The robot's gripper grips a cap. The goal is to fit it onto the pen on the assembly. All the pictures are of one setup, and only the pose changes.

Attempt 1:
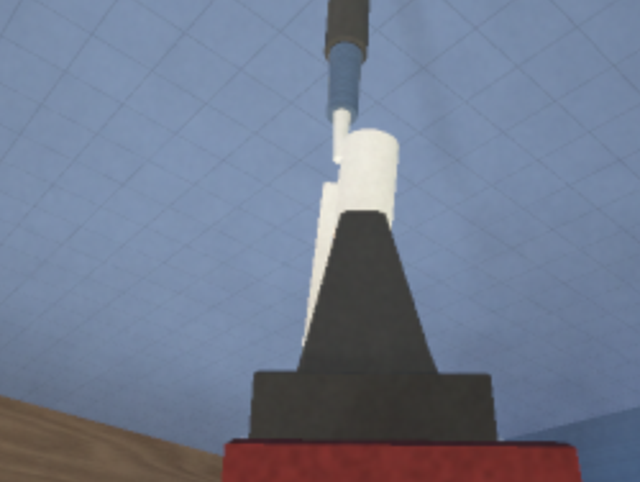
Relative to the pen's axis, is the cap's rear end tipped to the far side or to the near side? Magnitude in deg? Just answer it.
10 deg to the far side
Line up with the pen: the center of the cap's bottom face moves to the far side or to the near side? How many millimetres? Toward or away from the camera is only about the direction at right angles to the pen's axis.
5.7 mm to the far side
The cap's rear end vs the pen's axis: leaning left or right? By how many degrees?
3 deg left

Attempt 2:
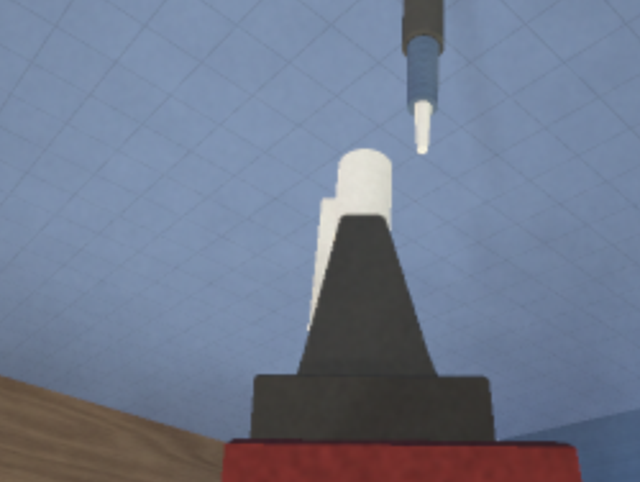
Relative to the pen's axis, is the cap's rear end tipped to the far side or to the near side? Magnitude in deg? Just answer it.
4 deg to the near side
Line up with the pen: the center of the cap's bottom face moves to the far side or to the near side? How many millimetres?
1.6 mm to the far side
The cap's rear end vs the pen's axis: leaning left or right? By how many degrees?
0 deg

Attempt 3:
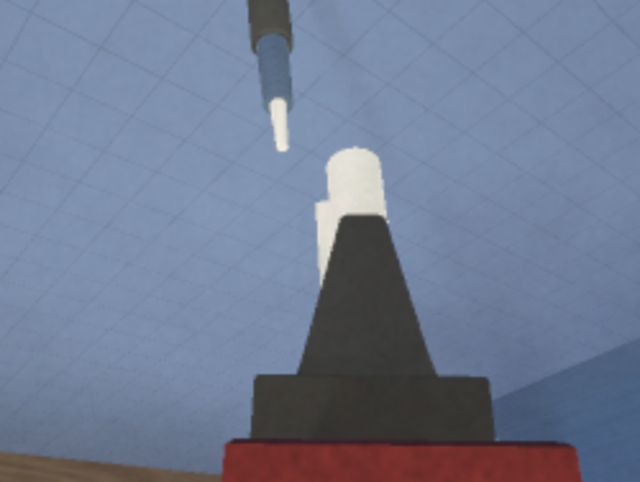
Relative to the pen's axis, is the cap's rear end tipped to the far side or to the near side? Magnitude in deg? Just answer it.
3 deg to the near side
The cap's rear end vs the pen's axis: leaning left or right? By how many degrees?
3 deg left

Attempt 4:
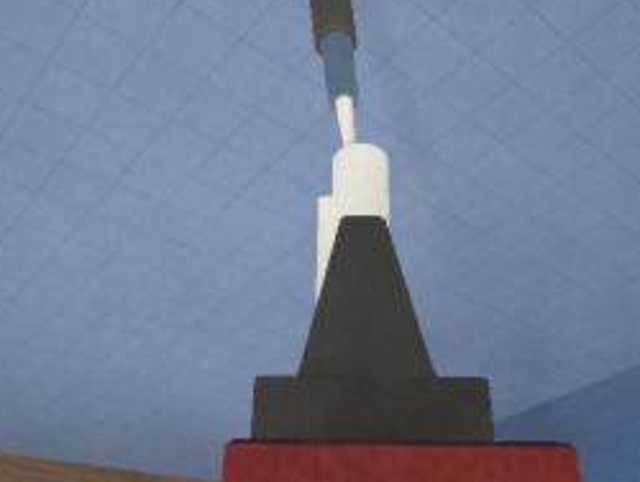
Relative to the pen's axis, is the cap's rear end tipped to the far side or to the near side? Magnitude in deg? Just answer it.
0 deg
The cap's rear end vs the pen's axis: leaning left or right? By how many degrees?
6 deg left

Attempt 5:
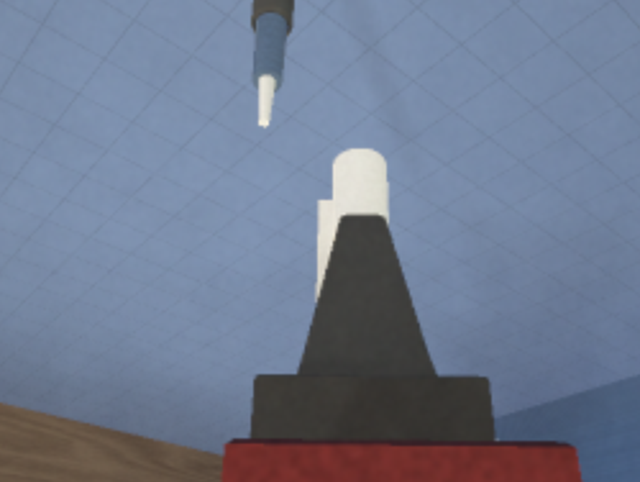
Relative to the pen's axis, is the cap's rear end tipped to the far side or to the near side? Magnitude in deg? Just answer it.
3 deg to the near side
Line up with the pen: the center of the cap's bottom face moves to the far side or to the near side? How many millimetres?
1.2 mm to the far side
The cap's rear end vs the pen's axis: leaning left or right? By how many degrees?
0 deg

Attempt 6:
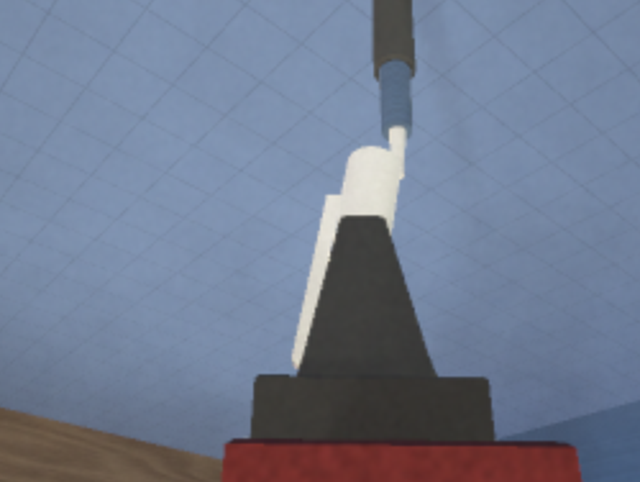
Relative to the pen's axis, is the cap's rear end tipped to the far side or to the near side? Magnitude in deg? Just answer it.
2 deg to the near side
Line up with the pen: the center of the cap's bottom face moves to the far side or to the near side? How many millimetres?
4.6 mm to the far side
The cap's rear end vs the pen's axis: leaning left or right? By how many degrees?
8 deg left

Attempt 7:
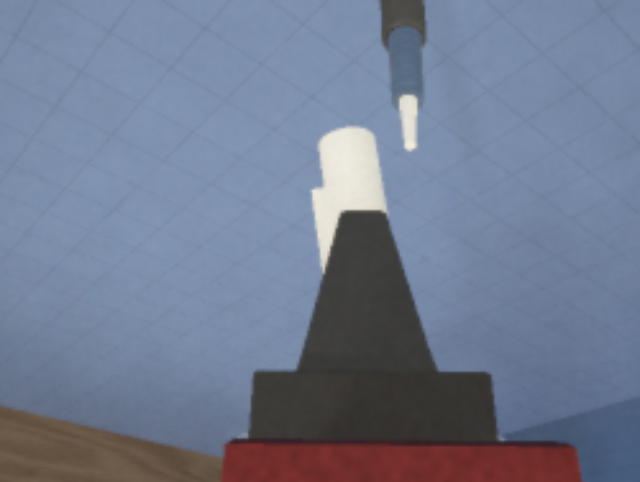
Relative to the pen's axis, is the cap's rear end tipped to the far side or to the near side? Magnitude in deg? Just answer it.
13 deg to the far side
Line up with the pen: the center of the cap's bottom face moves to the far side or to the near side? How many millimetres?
3.4 mm to the far side
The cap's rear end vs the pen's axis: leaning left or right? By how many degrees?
7 deg right

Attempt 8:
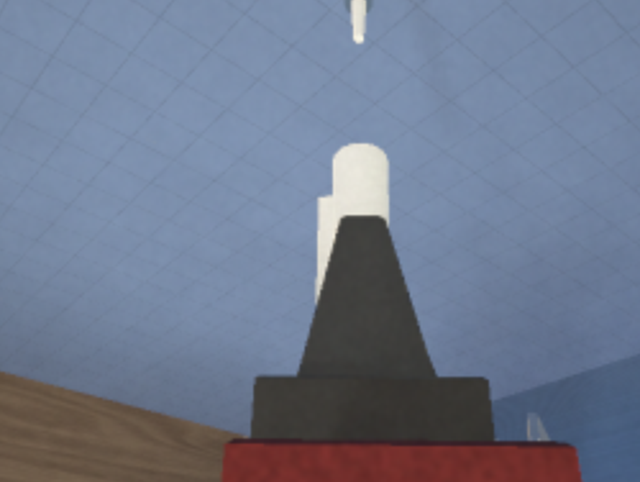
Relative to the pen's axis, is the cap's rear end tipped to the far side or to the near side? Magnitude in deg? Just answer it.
0 deg
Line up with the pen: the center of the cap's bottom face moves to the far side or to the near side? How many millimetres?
0.0 mm
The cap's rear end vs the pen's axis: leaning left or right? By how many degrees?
0 deg
